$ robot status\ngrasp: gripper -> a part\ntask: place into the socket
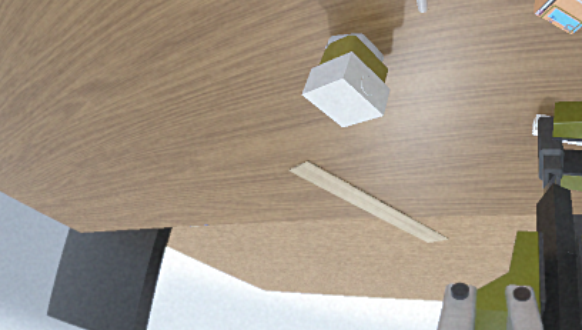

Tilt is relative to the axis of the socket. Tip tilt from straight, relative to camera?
3° toward the camera.

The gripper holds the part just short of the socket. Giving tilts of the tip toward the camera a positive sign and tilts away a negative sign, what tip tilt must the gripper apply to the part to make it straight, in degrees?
-3°

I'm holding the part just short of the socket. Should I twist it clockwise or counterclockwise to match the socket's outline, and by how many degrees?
Counterclockwise, 28 degrees.

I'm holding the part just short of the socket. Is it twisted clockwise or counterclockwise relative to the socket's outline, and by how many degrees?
Clockwise, 28 degrees.

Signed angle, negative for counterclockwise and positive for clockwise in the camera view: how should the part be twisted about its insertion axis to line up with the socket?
-28°
